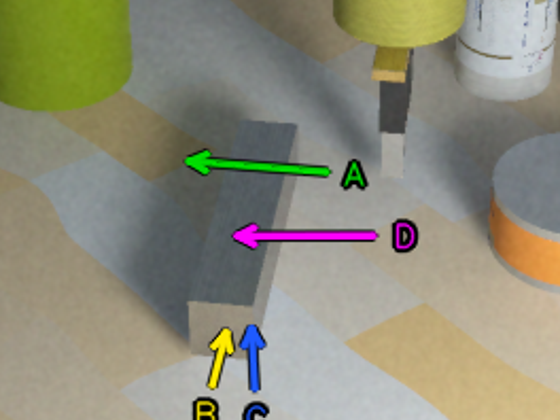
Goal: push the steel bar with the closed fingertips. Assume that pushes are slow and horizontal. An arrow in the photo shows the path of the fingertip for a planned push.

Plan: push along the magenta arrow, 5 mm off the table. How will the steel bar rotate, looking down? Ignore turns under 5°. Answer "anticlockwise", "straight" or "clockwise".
anticlockwise
